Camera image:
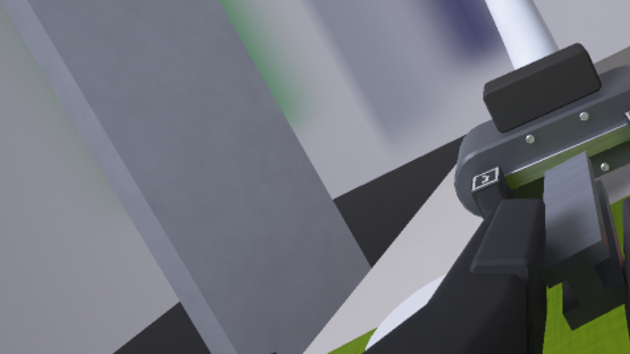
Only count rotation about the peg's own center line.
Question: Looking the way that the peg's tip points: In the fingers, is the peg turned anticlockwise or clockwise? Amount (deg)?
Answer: Anticlockwise, 26.4°
